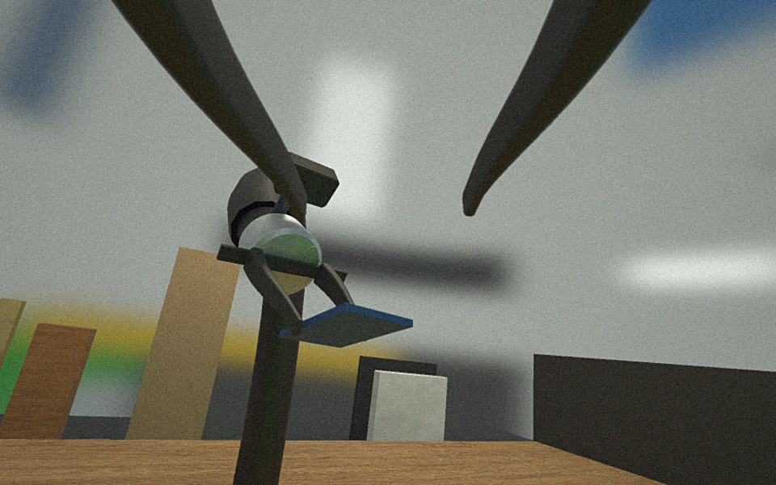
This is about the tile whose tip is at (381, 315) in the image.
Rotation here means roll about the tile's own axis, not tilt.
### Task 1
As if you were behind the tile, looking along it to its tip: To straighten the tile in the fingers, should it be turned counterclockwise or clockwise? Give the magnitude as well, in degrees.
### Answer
Clockwise, 4.8 degrees

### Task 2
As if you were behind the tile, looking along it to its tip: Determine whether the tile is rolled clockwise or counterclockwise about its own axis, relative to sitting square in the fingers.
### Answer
Counterclockwise

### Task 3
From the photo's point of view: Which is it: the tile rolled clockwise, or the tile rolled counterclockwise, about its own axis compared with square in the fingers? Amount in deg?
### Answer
Clockwise, 4.8 degrees

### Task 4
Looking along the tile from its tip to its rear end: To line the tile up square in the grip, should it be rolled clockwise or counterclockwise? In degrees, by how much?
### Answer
Counterclockwise, 4.8 degrees
